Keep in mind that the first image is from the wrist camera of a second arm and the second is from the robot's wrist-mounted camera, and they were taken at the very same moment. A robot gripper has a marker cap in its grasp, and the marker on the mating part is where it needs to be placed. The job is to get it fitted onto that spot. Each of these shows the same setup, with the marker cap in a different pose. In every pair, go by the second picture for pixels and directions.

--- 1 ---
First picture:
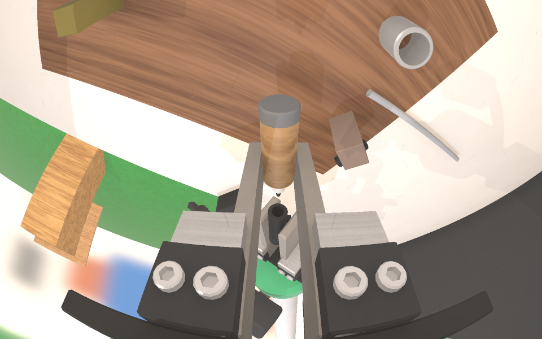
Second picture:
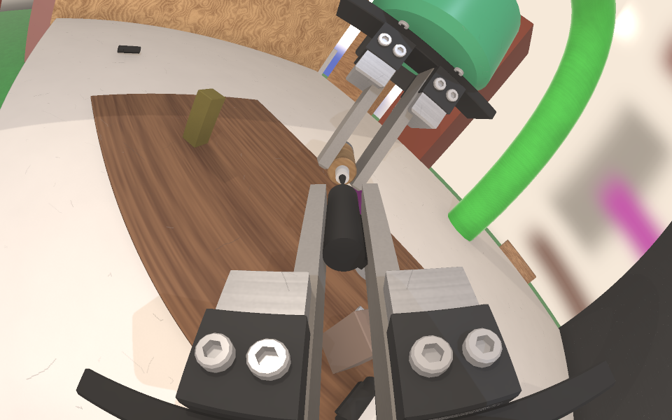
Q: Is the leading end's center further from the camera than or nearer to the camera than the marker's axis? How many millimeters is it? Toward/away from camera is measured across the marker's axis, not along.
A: 0 mm
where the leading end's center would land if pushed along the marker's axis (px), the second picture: [342, 182]
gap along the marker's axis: 15 mm

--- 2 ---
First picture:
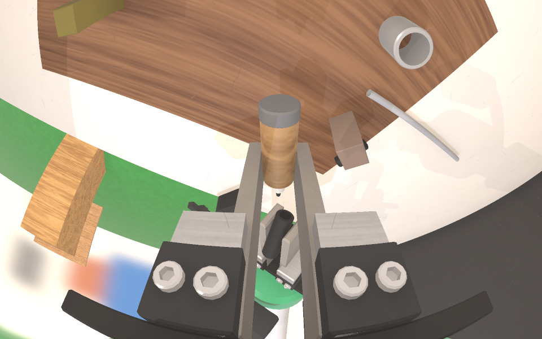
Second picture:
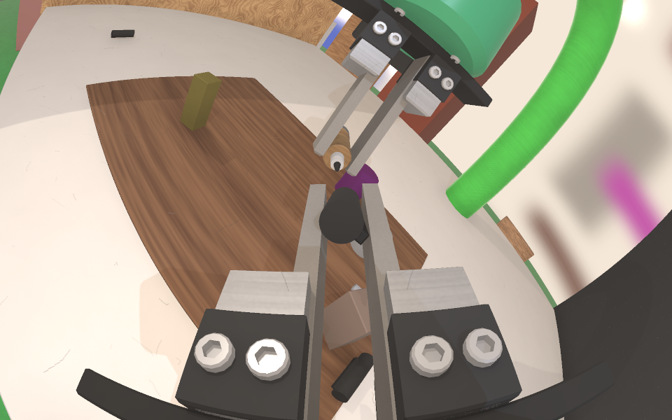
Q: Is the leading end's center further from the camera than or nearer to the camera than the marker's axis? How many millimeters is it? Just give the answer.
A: 3 mm further
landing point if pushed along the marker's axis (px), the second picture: [343, 176]
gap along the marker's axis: 21 mm

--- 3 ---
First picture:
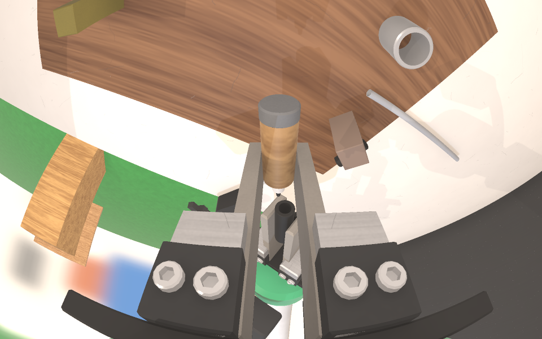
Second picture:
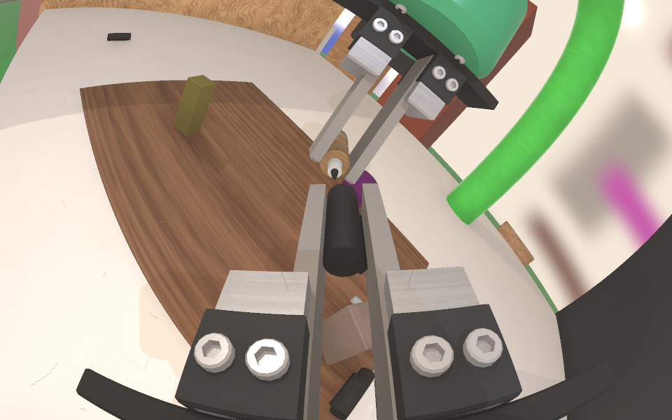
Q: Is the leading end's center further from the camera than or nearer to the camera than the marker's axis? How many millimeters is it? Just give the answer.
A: 2 mm further
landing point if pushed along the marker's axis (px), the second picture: [341, 182]
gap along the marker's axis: 12 mm

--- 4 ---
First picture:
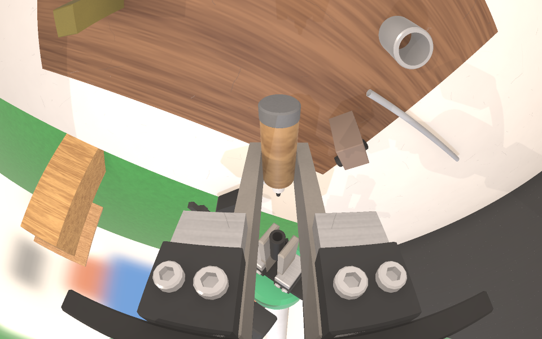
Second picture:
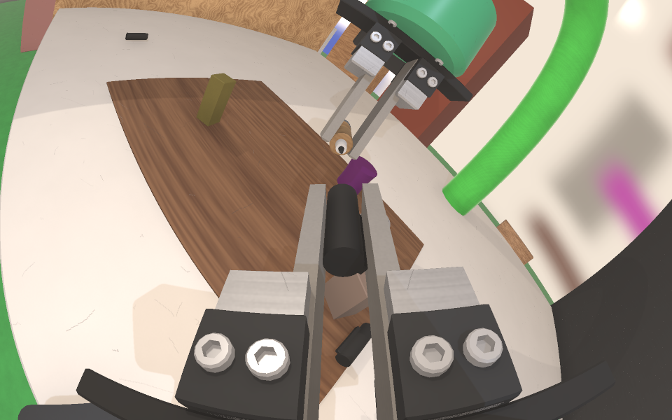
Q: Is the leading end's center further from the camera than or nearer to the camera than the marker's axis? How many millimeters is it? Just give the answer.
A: 0 mm
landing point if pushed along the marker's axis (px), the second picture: [341, 152]
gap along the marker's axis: 46 mm

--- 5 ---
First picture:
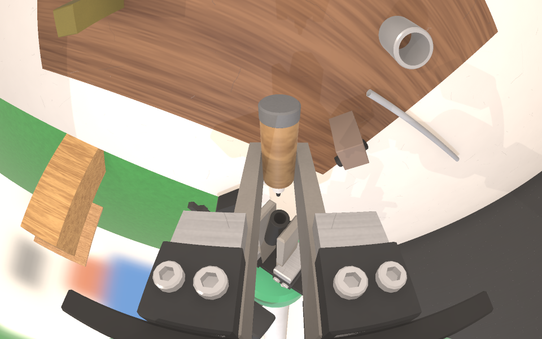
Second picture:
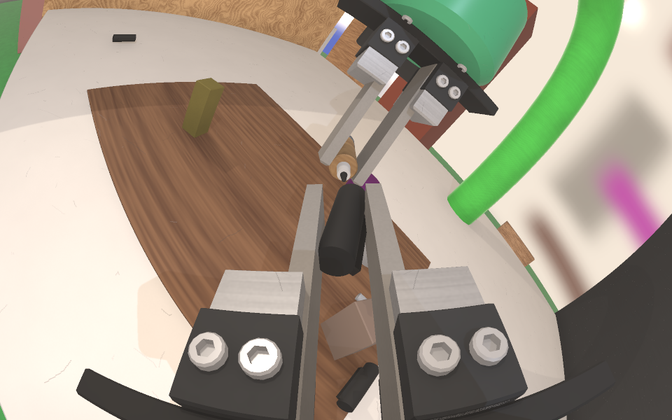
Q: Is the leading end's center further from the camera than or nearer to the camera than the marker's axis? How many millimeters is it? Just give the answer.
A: 2 mm nearer
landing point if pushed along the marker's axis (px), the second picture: [350, 176]
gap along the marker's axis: 17 mm

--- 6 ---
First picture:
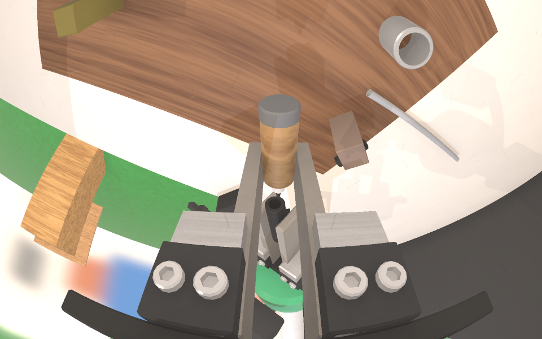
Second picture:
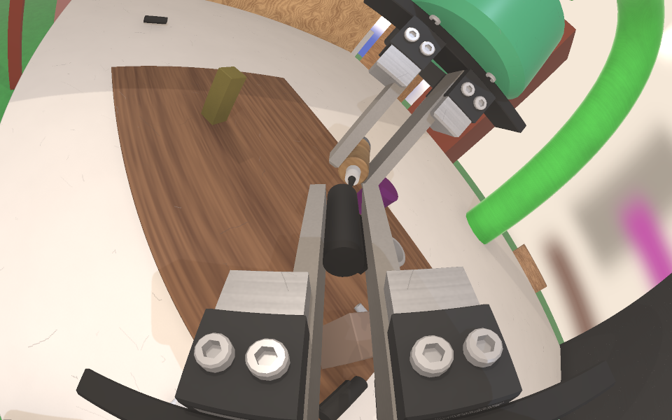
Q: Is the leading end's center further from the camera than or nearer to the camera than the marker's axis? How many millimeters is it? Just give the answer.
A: 0 mm
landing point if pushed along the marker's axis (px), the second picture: [345, 184]
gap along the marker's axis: 10 mm
